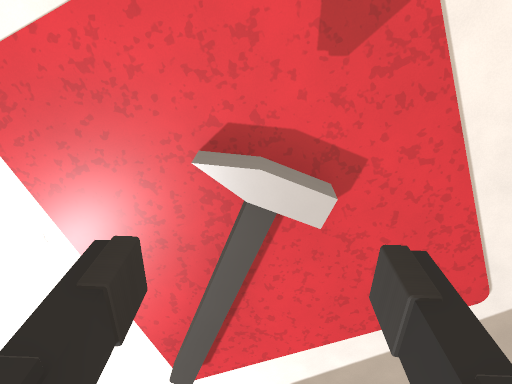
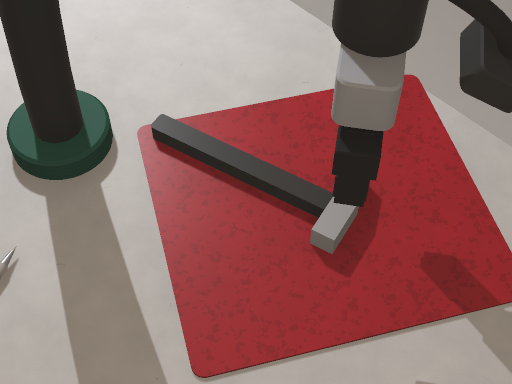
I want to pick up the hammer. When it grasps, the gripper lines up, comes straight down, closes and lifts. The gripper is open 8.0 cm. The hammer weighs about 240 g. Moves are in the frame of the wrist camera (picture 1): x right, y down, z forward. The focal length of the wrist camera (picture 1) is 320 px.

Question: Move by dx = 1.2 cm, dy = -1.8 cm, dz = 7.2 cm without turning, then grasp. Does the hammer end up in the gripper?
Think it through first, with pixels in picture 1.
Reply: Open fingertips: (209, 205) and (348, 210)
Their height above the table: 1.5 cm
Way in: clear.
The fingers overlap it by 0.6 cm from their tips.
Width at the pads: 5.6 cm
Once gripped, the pads press on it about 10° from head-on.
Weight: about 240 g
Center of mass: (266, 204), 1.1 cm horizontally from the middle of where it's gripped
The pads can hold that.
Answer: Yes.

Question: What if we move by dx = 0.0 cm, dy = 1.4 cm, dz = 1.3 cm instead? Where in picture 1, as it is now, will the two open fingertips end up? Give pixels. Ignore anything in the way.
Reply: (156, 292) and (363, 299)
